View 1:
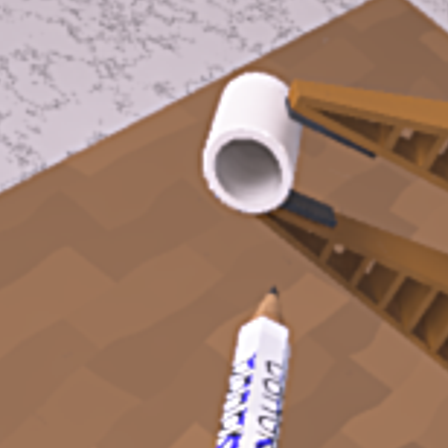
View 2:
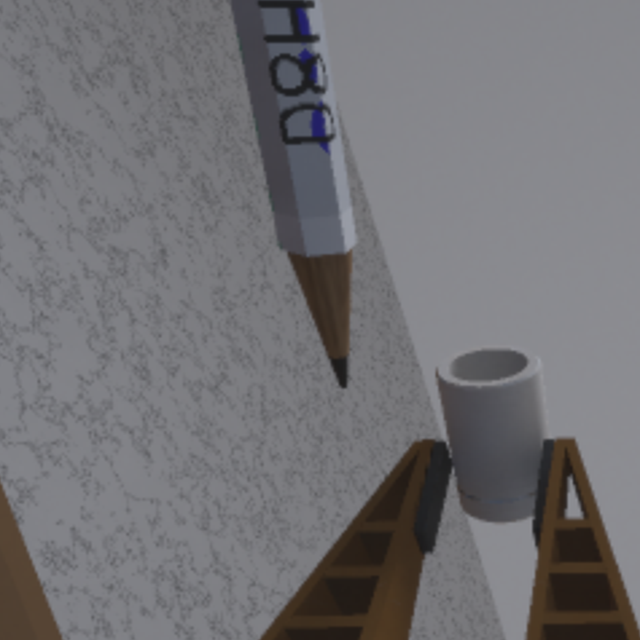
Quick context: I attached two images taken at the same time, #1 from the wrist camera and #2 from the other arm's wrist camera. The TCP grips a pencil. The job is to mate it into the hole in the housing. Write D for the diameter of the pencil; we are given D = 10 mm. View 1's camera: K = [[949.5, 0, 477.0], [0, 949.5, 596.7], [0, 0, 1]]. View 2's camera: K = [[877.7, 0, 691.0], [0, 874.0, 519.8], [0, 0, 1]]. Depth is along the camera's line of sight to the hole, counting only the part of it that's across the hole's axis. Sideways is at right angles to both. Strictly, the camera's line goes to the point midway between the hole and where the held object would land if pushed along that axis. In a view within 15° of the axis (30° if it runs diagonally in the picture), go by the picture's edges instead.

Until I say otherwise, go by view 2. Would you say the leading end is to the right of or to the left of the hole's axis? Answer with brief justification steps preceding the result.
Leading end at [343, 387], hole at [488, 364]
Gap along the axis ≈ 3.1 mm
Pushed straight in, it lands at [348, 406]
Its miss has a component of 145.0 px left
Scale that way ≈ 6.56 px/mm
Offset = 145.0 / 6.56 = 22.1 mm
Answer: Left
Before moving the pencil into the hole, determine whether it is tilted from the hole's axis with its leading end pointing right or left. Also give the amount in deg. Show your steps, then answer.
Leading end at [343, 387]
30 mm back along its center line: [307, 177]
If it were straight, that would be at [290, 177]
The difference has a component of 17.0 px right
At about 8.19 px/mm, that's 17.0 / 8.19 = 2.1 mm
Its back end leans asin(2.1 / 30) = 4° that way, so its leading end points left
Answer: Left, 4°
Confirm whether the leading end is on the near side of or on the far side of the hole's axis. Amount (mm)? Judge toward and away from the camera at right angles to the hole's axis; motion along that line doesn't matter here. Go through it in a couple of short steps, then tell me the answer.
View 2: leading end at [343, 387], hole at [488, 364]
View 1: leading end at [274, 288], hole at [248, 171]
Let g be the gap along the axis, d the offset away from view 2's camera, and s the offset to the right in view 2
s ≈ -22.1 mm
In view 2 it looks -1.0 mm out along the axis: 0.92 g + 0.4 d + 0.03 s = -1.0
In view 1 it looks 10.6 mm across the axis (right is positive): -0.99 d - 0.13 s = 10.6
Solving: g = 3.0 mm, d = -7.8 mm
Answer: Near side, 7.8 mm
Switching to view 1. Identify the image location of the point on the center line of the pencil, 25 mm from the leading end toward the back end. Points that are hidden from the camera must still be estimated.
[264, 350]
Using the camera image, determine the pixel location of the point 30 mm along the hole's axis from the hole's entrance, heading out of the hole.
[229, 250]
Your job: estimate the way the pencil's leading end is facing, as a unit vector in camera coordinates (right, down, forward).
[-0.07, -0.71, 0.71]
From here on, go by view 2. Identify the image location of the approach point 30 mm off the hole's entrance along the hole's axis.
[459, 174]
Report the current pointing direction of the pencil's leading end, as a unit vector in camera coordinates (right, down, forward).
[-0.06, 0.83, 0.55]
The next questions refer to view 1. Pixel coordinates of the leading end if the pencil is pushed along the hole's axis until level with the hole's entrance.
[275, 280]
